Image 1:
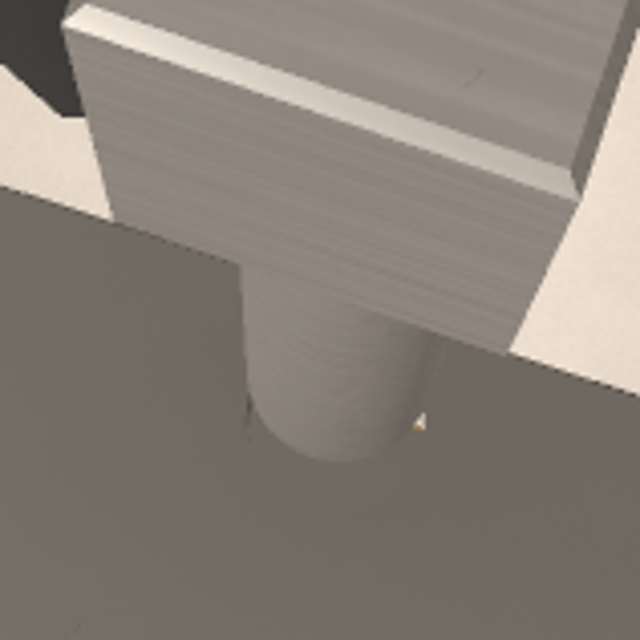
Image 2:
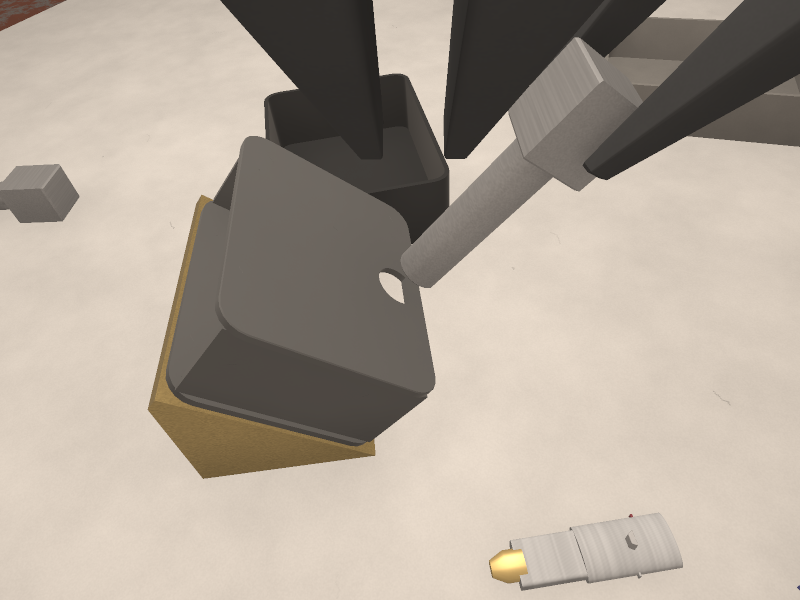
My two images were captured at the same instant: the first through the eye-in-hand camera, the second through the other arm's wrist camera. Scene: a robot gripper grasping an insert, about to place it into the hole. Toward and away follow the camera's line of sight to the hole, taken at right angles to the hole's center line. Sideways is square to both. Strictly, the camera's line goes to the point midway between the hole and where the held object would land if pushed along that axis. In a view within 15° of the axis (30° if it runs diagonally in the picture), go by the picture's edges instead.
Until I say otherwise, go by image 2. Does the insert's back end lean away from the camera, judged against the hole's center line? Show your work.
If it were straight, the insert would be seen about 61° from end-on
It's seen about 55° from end-on
Its back end leans 61 - 55 = 6° towards the camera, so its tip points away from the camera
Answer: No
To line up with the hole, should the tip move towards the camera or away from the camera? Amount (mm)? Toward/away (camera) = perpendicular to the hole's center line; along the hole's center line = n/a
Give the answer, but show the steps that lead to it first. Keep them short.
Image 2: tip at (417, 271), hole at (397, 285)
Image 1: tip at (339, 372), hole at (335, 421)
Let g be the gap along the axis, d the offset away from image 2's camera, and s the offset downward in image 2
s ≈ 1.7 mm
In image 2 it looks 10.4 mm out along the axis: 0.85 g + 0.53 d = 10.4
In image 1 it looks 4.9 mm out along the axis: 0.29 g + 0.85 d + 0.45 s = 4.9
Solving: g = 11.7 mm, d = 0.9 mm
Answer: Towards, 0.9 mm
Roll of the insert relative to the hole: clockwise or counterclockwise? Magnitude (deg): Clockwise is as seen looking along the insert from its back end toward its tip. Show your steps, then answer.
Across its tip, its midline runs from (405, 266) to (428, 276)
Matched to the hole, that would run from (405, 265) to (428, 276)
So it's rolled about 1° counterclockwise
Answer: Counterclockwise, 1°
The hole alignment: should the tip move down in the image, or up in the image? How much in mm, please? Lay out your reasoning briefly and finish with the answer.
Tip at (417, 271), hole at (397, 285)
Gap along the axis ≈ 11.8 mm
Pushed straight in, it lands at (400, 287)
Its miss has a component of 3.8 px down in the image
Scale that way ≈ 2.29 px/mm
Offset = 3.8 / 2.29 = 1.7 mm
Answer: Up, 1.7 mm
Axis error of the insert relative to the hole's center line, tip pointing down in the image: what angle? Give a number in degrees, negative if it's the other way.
-1
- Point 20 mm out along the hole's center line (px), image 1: (327, 363)
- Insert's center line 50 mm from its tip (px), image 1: (361, 215)
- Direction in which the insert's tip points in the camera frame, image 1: [-0.04, 0.12, 0.99]
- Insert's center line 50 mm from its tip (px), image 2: (497, 194)
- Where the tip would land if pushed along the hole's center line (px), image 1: (343, 406)
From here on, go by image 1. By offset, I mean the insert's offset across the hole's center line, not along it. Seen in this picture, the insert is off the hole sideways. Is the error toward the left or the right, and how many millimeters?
Toward the right, 1.1 mm
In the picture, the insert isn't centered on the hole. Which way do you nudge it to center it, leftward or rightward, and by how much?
Leftward, 1.1 mm
